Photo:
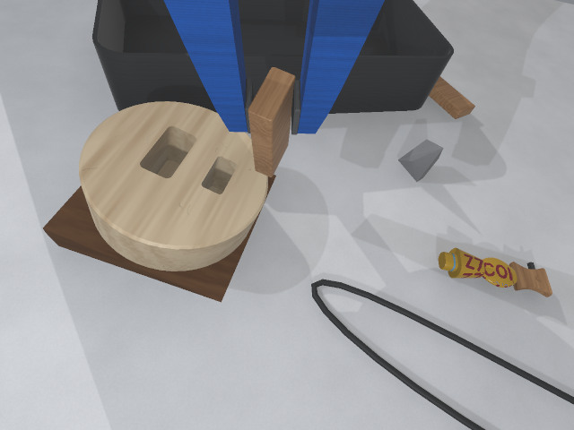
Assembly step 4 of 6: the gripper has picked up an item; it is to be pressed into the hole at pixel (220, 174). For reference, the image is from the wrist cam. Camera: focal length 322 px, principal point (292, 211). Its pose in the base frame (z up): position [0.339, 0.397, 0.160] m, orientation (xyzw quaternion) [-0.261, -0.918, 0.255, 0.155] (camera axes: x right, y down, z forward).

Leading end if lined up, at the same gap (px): (225, 154)
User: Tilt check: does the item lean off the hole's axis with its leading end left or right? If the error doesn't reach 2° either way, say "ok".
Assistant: Right
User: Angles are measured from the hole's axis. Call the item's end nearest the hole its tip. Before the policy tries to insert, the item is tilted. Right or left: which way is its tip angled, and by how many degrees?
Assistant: Right, 12 degrees
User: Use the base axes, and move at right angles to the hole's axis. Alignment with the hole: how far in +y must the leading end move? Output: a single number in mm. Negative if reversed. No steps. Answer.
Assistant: -7.8
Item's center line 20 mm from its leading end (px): (271, 136)
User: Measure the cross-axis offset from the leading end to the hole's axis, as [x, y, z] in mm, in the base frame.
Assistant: [20.2, -7.8, 4.0]
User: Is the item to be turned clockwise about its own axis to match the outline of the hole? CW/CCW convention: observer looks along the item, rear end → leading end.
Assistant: No
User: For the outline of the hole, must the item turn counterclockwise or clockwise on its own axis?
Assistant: Counterclockwise
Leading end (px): (271, 157)
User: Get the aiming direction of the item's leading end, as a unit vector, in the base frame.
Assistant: [-0.24, -0.20, -0.95]
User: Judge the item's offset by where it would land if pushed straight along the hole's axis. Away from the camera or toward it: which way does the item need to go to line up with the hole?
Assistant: toward
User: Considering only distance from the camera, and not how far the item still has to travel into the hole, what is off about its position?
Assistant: It is too far from the camera
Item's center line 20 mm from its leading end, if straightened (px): (285, 128)
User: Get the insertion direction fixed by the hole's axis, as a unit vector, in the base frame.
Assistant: [0.13, -0.16, -0.98]
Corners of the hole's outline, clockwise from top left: (218, 155), (238, 164), (221, 195), (200, 185)
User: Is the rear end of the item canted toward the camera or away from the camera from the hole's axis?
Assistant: Toward
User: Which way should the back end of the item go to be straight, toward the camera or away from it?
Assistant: Away from the camera, by 18°.
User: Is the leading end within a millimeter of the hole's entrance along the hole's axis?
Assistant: No
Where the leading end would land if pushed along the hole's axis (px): (262, 176)
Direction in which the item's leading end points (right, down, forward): [-0.06, 0.28, 0.96]
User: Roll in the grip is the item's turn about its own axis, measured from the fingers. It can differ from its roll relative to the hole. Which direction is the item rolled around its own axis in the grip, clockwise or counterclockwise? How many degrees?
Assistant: 24° clockwise
